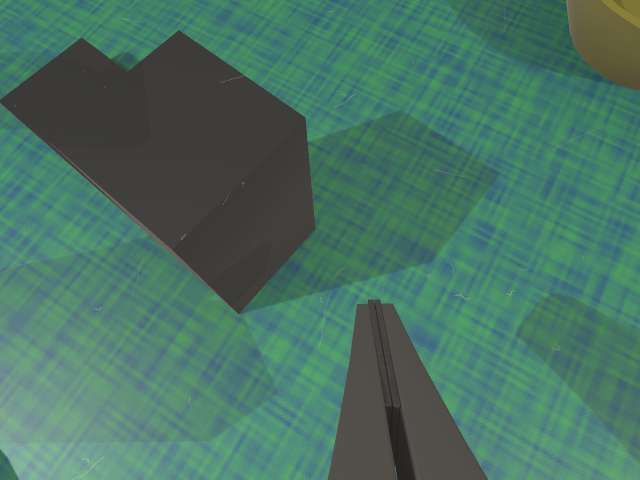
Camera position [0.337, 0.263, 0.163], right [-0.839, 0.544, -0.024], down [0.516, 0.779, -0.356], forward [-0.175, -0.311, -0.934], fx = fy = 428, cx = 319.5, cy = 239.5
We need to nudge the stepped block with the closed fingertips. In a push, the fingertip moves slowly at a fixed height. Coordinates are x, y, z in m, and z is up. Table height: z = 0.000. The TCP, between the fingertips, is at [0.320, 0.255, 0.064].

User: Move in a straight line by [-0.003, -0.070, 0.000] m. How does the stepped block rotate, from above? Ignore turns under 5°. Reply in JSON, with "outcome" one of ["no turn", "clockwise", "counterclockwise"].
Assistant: {"outcome": "counterclockwise"}
